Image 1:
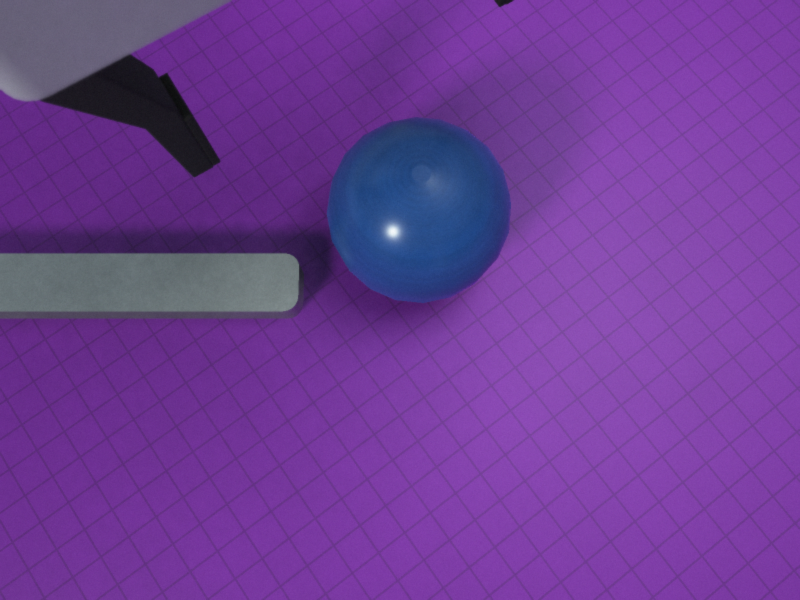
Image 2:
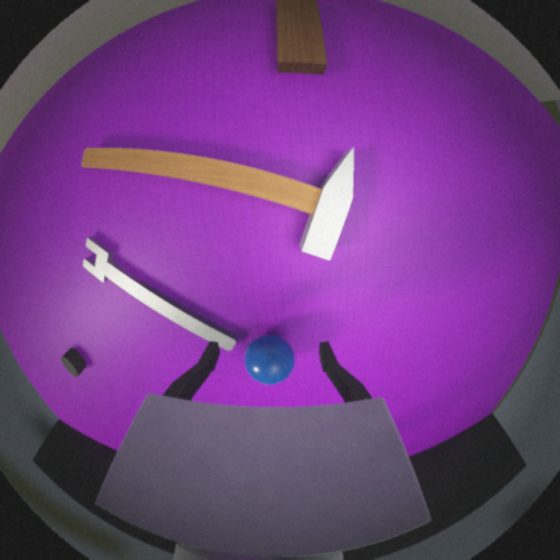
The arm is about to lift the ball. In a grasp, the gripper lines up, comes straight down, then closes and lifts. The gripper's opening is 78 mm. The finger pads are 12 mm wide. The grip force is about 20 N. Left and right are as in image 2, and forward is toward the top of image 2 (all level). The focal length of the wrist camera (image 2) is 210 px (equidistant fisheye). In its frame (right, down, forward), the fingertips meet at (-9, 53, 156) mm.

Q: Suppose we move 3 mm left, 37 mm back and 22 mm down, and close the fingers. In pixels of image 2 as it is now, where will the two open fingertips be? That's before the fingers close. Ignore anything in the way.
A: (227, 362) and (308, 362)

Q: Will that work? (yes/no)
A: yes
